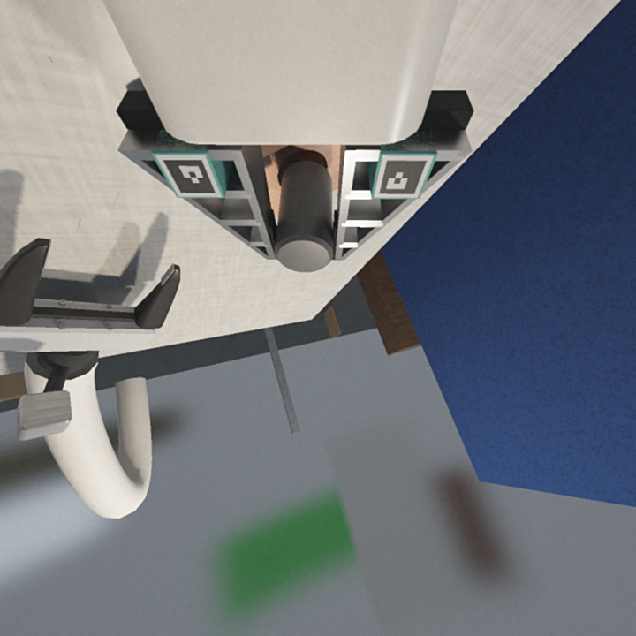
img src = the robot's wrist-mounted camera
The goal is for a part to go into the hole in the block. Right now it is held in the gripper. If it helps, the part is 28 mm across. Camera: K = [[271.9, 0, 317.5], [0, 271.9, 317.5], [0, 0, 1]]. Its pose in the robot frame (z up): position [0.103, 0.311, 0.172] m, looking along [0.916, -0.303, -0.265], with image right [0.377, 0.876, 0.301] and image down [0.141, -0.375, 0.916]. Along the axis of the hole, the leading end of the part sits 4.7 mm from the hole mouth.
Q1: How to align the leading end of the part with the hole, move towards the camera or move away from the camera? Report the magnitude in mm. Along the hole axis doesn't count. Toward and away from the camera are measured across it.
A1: Towards, 2 mm
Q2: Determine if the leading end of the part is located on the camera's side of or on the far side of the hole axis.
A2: Far side
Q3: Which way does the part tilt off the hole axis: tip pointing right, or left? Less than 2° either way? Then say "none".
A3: Right
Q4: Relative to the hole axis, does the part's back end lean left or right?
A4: Left
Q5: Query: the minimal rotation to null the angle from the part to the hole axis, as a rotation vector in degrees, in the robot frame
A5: [-13, 16, 0]
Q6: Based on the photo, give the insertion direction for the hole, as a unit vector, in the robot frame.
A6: [0.00, 0.00, -1.00]
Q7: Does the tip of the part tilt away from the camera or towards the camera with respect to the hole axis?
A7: Away
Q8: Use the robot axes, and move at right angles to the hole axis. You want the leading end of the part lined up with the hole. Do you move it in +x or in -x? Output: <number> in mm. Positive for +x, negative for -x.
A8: -2
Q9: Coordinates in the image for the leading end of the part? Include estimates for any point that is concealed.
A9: (307, 182)
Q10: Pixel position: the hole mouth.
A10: (302, 173)
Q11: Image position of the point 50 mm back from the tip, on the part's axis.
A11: (303, 254)
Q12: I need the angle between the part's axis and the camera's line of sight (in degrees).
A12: 39°
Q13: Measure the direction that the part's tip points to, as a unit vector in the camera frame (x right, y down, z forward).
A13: [0.02, -0.91, 0.42]
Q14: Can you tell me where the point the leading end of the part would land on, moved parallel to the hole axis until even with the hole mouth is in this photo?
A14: (304, 175)
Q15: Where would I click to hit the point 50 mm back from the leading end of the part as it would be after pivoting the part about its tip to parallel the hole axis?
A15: (335, 259)
